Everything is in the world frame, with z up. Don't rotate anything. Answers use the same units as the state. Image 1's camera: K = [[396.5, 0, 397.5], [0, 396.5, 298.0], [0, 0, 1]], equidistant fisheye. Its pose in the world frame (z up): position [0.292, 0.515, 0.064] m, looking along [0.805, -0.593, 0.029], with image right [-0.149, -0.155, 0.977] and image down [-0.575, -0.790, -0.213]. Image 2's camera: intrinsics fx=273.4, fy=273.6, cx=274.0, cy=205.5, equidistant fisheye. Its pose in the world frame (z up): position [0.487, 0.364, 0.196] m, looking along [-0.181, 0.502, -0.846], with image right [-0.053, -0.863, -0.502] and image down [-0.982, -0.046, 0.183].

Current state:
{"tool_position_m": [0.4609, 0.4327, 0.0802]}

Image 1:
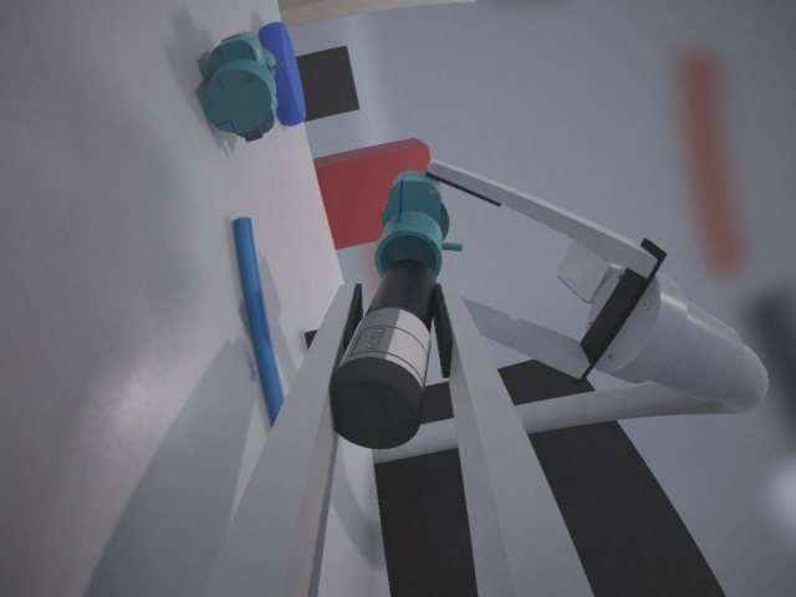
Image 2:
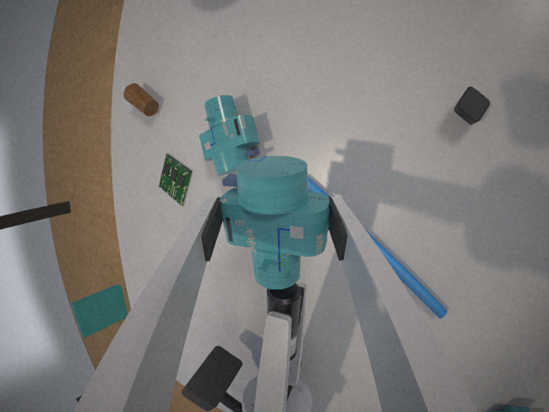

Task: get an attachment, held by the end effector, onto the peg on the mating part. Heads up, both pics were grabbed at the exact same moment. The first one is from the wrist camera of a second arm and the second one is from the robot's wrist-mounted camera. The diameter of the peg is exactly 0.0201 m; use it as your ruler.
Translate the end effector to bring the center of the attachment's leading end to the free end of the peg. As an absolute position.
[0.4513, 0.4295, 0.0789]
